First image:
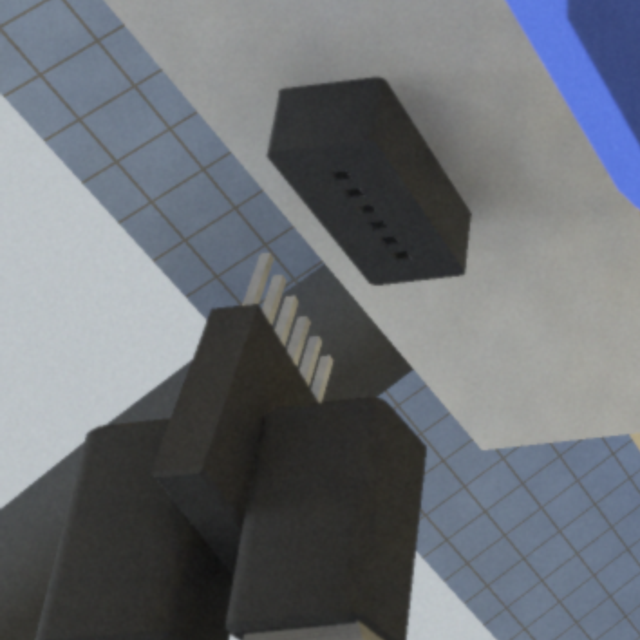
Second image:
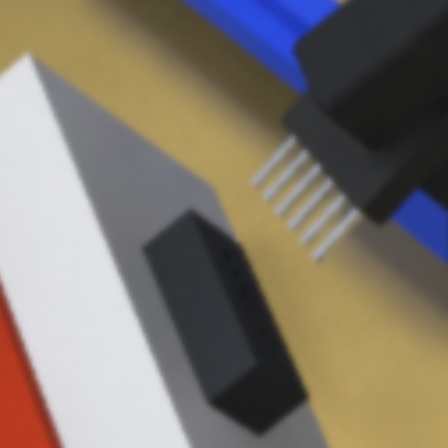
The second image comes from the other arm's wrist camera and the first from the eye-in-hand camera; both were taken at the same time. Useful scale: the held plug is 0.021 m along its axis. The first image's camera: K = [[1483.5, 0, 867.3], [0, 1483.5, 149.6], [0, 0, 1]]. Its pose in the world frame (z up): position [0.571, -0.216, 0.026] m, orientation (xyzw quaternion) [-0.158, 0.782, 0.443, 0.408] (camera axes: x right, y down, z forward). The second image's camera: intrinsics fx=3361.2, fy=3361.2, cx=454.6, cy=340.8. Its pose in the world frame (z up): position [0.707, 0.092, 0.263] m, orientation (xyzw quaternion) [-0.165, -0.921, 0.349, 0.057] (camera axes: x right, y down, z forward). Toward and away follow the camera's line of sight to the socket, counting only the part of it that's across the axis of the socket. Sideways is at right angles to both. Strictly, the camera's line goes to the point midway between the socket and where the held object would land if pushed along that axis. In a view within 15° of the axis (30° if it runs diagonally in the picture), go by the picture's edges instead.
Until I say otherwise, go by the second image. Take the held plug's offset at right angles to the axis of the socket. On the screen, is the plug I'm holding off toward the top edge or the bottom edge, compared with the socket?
top
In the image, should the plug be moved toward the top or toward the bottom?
Bottom
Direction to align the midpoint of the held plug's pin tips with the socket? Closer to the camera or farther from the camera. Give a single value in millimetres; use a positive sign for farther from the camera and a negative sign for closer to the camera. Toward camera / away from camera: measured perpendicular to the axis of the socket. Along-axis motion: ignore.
3
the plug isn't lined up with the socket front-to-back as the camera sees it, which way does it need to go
back, away from the camera
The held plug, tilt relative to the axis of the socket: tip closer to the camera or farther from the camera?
closer
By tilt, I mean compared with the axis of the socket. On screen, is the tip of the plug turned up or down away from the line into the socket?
down
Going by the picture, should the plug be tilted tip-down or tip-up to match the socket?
tip-up
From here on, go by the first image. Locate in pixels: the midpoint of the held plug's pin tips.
(298, 309)
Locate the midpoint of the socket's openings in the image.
(372, 218)
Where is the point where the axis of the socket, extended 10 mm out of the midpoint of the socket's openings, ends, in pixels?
(357, 325)
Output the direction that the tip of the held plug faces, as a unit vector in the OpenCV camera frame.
[-0.03, -0.69, 0.72]
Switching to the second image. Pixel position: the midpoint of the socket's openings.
(249, 302)
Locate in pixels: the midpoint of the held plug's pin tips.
(284, 222)
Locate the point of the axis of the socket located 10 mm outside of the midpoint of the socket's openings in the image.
(329, 238)
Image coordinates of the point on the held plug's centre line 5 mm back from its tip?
(320, 182)
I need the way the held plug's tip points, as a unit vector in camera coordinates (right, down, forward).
[-0.68, 0.73, 0.12]
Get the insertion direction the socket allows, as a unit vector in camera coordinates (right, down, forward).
[-0.77, 0.59, 0.24]
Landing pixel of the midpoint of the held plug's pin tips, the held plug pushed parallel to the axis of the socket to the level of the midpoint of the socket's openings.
(217, 276)
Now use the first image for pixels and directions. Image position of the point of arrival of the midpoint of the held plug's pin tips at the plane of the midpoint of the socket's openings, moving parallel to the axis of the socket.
(313, 219)
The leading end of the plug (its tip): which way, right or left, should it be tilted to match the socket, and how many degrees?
Left, 6°
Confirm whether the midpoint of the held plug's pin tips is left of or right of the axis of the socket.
left
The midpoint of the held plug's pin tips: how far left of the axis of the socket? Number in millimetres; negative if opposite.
5
